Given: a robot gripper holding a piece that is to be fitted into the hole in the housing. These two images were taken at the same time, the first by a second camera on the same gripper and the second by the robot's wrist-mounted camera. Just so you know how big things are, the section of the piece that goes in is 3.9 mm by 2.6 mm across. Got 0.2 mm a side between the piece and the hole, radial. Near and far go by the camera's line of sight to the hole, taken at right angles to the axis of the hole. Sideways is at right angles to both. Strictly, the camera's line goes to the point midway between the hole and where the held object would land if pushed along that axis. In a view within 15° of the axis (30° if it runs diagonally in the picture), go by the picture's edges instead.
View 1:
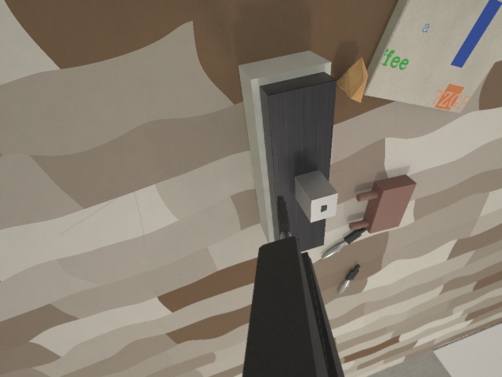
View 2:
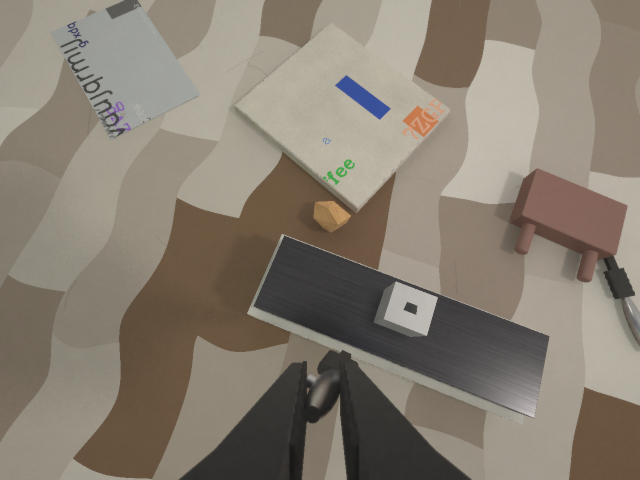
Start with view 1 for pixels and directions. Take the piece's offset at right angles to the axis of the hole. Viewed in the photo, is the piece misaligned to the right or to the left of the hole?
Left
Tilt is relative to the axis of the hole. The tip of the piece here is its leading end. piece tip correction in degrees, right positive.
-10.2
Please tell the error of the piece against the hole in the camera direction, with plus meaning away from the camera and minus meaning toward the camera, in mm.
-22.6 mm
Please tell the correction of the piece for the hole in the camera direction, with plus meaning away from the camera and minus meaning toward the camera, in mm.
+22.6 mm
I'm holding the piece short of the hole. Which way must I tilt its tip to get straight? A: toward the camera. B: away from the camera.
A
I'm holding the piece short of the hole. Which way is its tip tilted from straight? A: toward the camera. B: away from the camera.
B
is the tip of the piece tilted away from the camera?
yes
